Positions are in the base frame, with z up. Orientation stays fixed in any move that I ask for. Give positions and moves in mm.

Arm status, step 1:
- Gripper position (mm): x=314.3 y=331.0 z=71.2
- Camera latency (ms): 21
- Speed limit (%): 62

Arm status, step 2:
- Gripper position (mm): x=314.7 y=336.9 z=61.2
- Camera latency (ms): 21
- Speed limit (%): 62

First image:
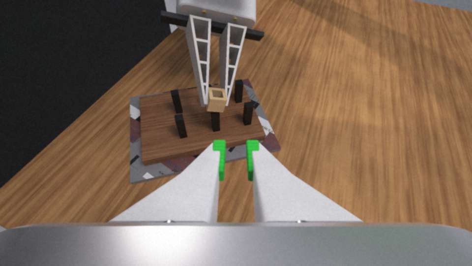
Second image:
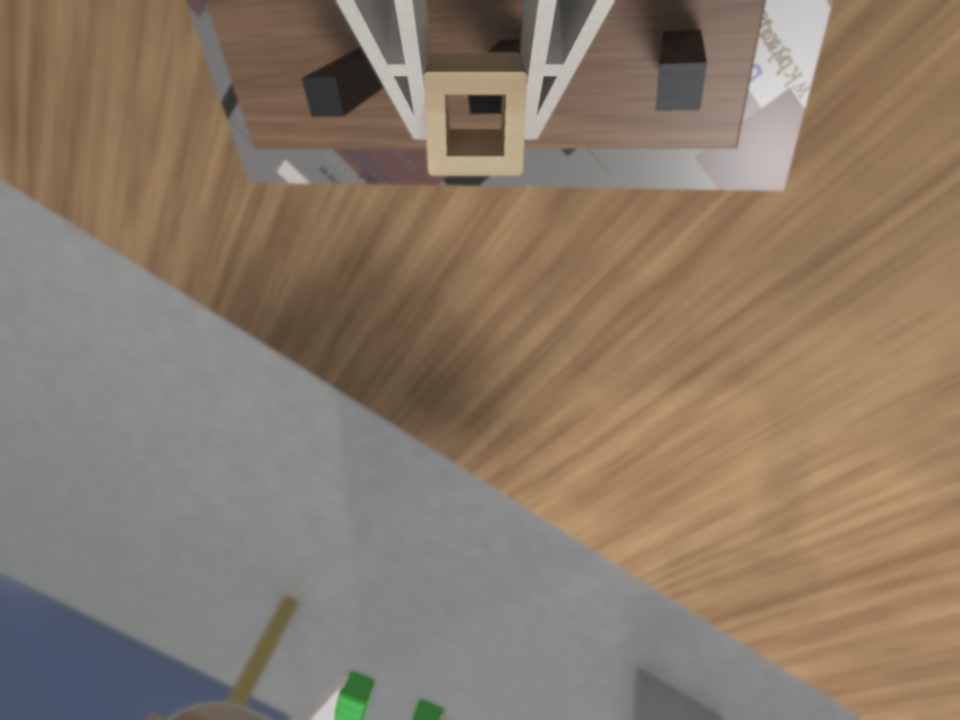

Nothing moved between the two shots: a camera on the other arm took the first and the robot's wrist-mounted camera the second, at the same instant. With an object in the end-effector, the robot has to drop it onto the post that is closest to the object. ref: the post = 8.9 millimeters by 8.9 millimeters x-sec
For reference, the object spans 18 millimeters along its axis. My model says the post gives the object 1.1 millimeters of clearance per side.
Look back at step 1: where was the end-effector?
x=314.3 y=331.0 z=71.2

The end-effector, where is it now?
x=314.7 y=336.9 z=61.2

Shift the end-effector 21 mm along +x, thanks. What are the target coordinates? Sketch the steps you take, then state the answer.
Now at x=314.7 y=336.9 z=61.2
Move by x=21.0 y=0.0 z=0.0
x: 314.7 + 21.0 = 335.7
y: 336.9 + 0.0 = 336.9
z: 61.2 + 0.0 = 61.2
=> x=335.7 y=336.9 z=61.2
